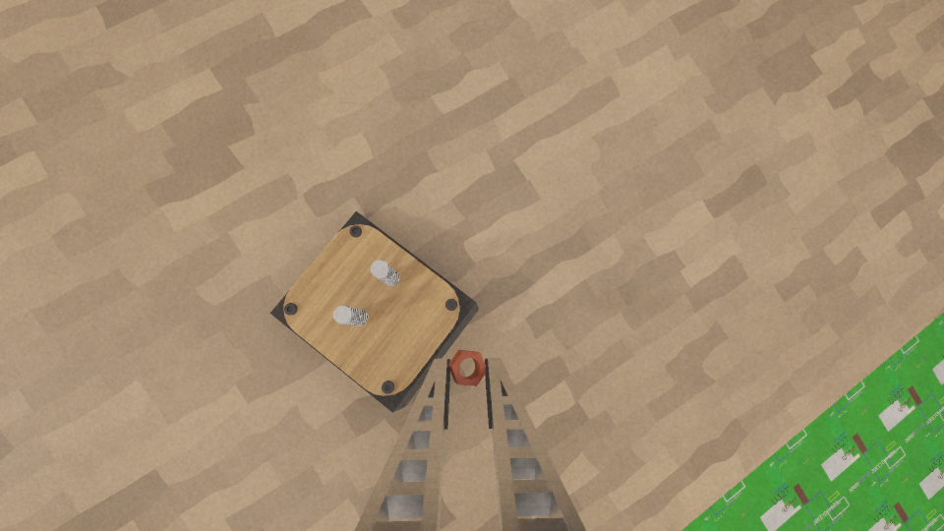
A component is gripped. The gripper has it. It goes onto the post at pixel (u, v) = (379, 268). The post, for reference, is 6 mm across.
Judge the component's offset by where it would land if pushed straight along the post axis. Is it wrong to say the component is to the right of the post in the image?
No
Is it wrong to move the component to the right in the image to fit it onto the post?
Yes
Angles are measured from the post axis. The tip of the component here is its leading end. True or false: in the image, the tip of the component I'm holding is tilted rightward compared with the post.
False
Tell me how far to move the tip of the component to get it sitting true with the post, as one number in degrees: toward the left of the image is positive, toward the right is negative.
-15.7°
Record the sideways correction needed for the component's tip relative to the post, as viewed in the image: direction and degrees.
Right, 15.7°
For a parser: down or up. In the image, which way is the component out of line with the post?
down
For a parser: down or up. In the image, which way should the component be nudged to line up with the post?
up
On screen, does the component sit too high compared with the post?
No
